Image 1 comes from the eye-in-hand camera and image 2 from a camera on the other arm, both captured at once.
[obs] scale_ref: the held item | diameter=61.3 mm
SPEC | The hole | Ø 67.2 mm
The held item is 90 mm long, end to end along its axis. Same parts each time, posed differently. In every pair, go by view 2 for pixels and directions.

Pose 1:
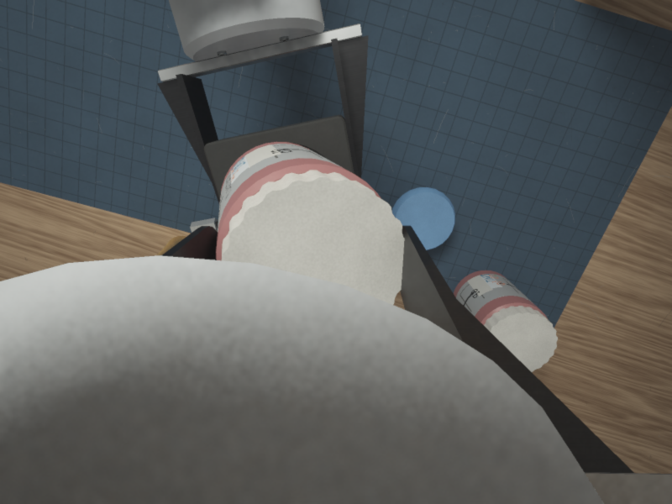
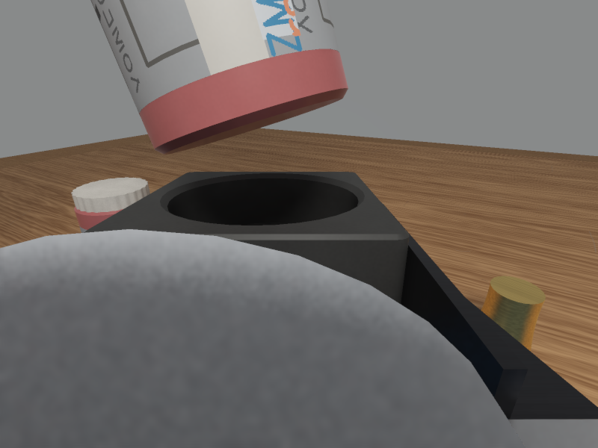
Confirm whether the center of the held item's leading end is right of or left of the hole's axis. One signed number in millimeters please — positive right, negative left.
-2.6
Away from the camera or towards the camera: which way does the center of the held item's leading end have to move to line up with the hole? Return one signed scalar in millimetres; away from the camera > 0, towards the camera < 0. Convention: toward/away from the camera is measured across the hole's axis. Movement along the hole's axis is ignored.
+7.3
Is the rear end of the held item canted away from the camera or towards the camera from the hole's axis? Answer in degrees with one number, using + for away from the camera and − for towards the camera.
+5
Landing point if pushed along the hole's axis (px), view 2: (258, 197)
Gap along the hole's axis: 23.1 mm

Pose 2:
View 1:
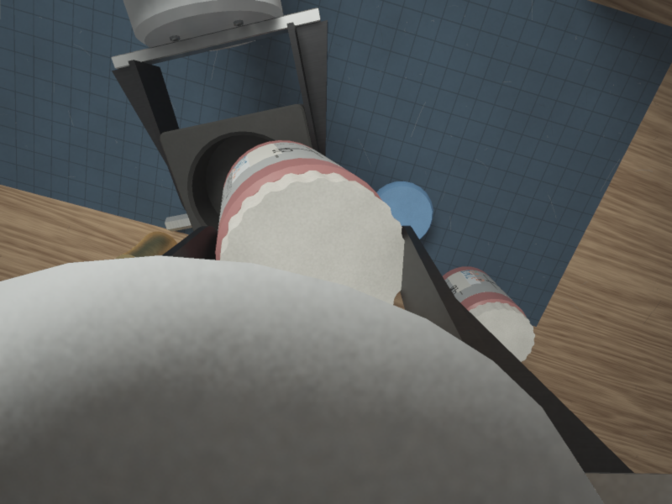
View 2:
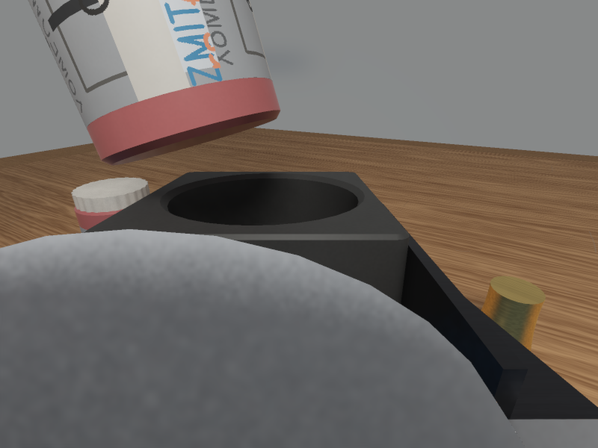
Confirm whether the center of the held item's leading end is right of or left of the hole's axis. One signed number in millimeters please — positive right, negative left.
-22.1
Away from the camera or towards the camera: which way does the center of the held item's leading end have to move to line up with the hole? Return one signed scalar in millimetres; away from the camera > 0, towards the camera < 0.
-6.9
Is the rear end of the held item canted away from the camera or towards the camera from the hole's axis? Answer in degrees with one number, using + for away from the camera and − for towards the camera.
+6
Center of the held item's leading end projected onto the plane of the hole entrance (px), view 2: (203, 190)
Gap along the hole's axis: 17.7 mm
